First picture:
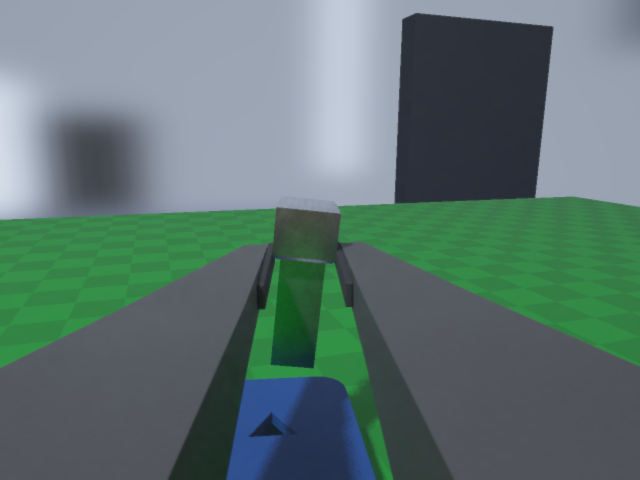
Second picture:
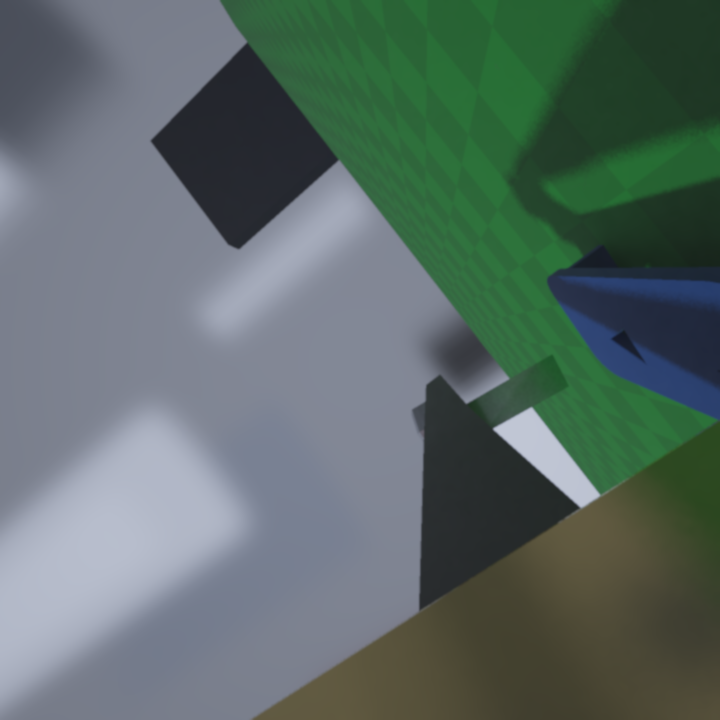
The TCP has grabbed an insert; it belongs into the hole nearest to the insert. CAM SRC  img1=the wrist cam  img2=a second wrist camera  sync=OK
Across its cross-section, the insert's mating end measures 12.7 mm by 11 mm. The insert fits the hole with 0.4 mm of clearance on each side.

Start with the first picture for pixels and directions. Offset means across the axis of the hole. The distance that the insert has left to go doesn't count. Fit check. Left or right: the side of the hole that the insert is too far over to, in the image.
Right

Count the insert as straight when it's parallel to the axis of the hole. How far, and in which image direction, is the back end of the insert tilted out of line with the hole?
6° to the right

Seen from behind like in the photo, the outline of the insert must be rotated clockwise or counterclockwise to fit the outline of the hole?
counterclockwise

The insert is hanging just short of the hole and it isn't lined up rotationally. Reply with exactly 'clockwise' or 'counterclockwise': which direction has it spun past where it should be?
clockwise

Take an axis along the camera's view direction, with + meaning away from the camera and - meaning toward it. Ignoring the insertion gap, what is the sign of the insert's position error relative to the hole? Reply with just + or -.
+

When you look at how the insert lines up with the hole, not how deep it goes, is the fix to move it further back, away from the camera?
No

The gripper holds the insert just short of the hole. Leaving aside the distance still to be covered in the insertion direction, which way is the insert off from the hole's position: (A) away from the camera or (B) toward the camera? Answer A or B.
A
